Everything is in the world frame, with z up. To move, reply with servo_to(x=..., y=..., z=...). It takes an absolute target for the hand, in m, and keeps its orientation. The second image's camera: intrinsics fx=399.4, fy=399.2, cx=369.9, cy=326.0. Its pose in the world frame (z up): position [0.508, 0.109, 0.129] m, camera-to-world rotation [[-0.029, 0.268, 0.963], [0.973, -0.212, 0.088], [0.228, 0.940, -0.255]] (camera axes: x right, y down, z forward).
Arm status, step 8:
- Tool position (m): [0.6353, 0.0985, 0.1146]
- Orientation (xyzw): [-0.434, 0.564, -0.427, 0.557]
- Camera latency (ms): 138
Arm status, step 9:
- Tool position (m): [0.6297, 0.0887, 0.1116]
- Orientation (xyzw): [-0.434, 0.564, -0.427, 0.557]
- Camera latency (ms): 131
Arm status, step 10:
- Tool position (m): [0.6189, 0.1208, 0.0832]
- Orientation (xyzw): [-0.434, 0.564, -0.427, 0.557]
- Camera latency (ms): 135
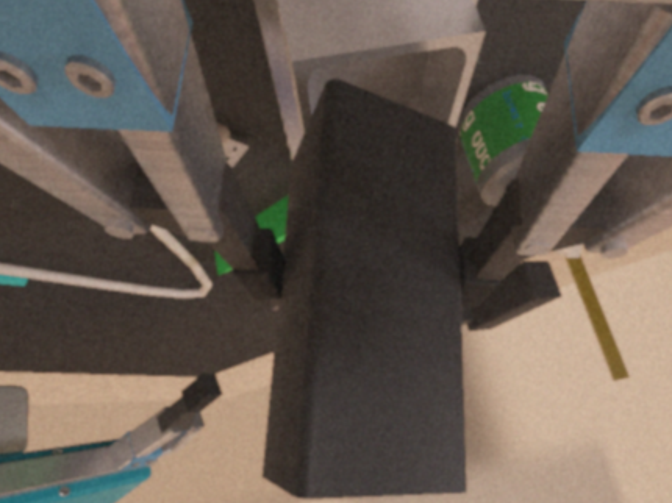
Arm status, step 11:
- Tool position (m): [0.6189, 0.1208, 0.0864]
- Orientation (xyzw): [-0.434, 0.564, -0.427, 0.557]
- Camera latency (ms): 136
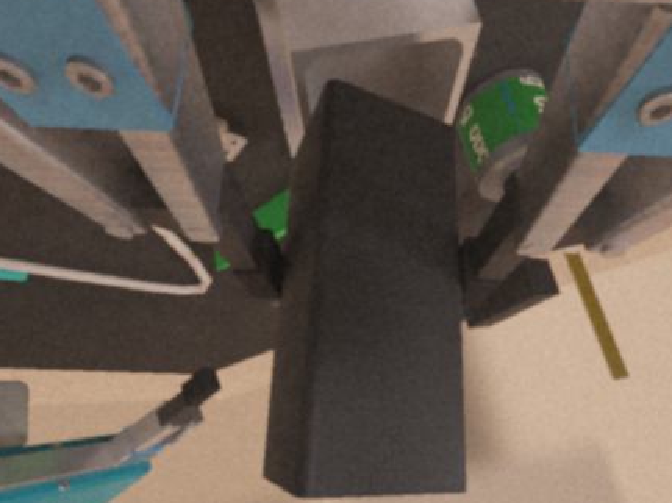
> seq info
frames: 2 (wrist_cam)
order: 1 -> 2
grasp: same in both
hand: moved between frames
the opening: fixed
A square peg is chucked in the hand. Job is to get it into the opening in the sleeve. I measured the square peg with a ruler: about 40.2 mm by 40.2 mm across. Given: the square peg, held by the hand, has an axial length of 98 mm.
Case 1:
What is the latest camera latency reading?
136 ms
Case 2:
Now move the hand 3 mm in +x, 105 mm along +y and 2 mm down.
servo_to(x=0.6219, y=0.2258, z=0.0844)
